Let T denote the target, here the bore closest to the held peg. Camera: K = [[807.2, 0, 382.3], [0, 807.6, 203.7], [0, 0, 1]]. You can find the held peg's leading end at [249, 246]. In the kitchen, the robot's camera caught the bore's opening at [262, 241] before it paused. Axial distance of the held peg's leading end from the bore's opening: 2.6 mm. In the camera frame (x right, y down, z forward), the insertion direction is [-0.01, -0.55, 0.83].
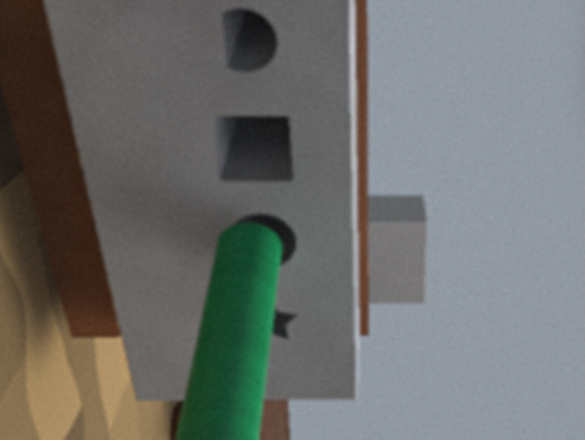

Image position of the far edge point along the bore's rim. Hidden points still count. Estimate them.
[257, 268]

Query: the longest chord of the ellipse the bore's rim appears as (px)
69

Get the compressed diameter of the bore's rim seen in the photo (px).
55

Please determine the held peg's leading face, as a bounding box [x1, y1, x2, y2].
[217, 222, 281, 269]

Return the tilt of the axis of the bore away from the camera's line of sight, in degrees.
37

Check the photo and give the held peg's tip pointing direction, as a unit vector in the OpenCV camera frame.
[-0.01, -0.65, 0.76]

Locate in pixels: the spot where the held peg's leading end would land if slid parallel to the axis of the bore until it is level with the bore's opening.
[250, 239]

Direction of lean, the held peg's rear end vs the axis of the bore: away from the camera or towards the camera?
away

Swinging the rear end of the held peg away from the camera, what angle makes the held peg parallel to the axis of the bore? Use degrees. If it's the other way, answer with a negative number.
-7
